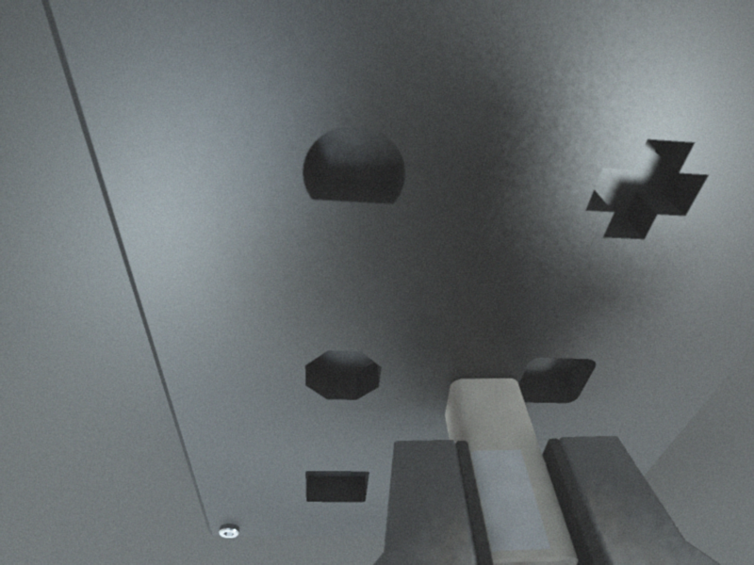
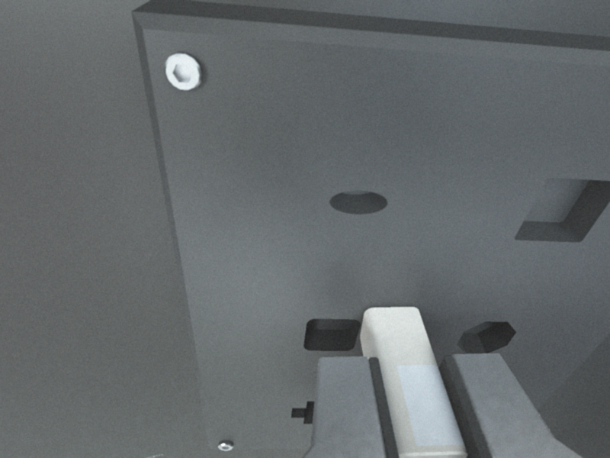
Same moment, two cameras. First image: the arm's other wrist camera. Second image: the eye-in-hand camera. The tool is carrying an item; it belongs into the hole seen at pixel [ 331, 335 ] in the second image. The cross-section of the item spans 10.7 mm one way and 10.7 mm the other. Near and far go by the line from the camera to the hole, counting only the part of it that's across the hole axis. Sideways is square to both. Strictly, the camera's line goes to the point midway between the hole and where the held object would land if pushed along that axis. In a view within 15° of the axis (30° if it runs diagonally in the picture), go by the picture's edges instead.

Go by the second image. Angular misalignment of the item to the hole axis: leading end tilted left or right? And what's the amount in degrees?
0°
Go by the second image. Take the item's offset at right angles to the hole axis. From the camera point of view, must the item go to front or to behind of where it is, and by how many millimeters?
To behind, 1 mm
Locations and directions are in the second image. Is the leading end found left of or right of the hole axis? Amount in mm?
Right, 12 mm
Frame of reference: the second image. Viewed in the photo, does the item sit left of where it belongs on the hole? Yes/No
No
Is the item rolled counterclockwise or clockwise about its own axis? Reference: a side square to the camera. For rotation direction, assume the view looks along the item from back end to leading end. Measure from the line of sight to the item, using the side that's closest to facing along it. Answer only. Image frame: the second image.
Clockwise
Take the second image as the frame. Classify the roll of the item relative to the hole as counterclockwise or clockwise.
Counterclockwise
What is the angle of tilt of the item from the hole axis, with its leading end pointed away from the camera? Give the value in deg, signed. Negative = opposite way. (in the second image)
0
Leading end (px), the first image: [480, 398]
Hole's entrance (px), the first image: [553, 381]
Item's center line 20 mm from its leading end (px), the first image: [512, 525]
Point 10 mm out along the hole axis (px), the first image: [577, 437]
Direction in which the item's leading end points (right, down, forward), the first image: [-0.04, -0.63, 0.78]
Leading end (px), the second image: [388, 323]
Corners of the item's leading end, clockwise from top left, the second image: [364, 306], [420, 305], [409, 339], [358, 340]
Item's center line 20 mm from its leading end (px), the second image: [414, 425]
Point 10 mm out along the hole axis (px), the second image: [336, 381]
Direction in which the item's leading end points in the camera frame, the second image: [-0.04, -0.63, 0.78]
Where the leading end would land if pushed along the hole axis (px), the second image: [388, 323]
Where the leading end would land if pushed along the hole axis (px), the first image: [479, 398]
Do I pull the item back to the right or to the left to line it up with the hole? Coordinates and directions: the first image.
right
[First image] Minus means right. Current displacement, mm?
12 mm
